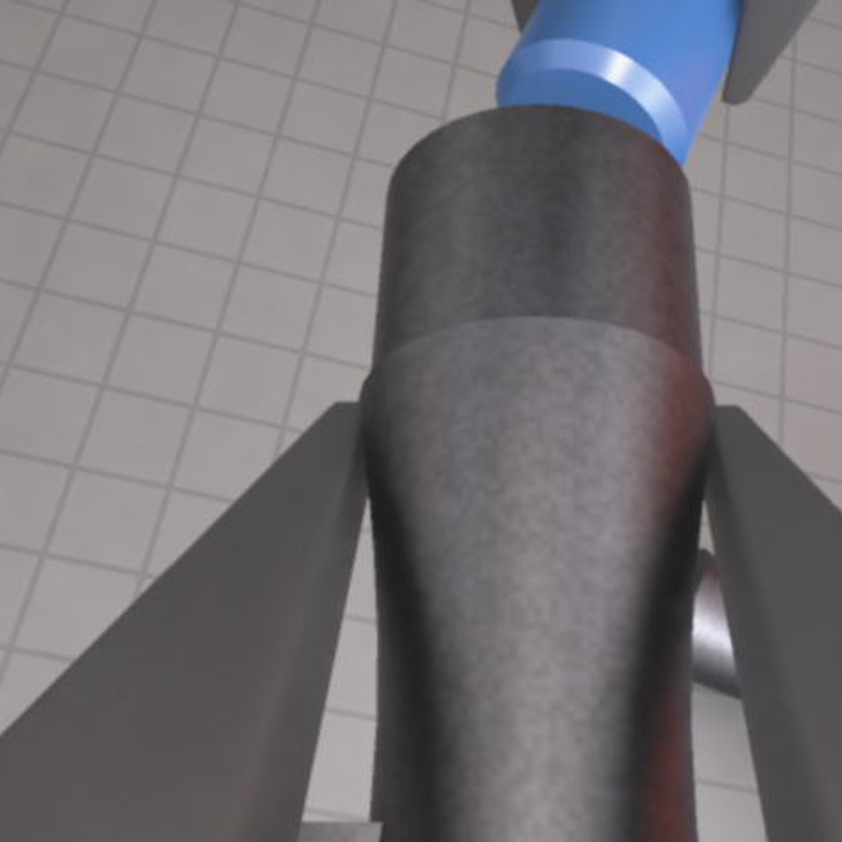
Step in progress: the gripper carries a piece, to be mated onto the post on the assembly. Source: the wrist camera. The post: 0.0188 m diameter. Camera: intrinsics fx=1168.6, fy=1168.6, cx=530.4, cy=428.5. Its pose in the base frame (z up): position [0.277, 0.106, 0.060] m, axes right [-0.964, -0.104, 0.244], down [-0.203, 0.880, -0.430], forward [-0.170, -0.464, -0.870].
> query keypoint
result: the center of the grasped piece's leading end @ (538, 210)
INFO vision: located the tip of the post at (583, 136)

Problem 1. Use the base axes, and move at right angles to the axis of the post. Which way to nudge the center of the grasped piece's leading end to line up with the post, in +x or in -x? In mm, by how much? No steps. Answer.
-x, 1 mm
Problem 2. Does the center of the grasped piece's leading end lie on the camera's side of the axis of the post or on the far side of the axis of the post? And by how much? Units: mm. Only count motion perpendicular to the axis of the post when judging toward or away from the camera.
Camera's side, 2 mm
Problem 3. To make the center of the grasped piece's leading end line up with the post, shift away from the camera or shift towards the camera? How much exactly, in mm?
Away, 2 mm
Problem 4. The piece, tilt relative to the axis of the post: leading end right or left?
Left
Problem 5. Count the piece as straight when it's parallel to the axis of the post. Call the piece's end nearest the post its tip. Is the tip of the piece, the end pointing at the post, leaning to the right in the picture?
No
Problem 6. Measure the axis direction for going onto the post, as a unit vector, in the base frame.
[-0.27, -0.96, 0.04]
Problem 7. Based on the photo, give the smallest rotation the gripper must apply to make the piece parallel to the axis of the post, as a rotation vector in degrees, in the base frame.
[-4, 0, -21]
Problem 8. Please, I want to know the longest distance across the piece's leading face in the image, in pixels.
305 px
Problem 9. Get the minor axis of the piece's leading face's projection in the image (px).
195 px
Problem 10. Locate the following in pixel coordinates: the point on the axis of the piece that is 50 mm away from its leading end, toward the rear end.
(532, 820)
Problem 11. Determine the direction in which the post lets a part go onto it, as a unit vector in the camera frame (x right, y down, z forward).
[0.37, -0.81, 0.46]
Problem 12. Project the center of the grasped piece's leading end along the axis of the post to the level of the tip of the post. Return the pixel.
(583, 121)
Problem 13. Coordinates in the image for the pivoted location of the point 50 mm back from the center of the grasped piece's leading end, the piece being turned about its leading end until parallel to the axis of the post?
(259, 761)
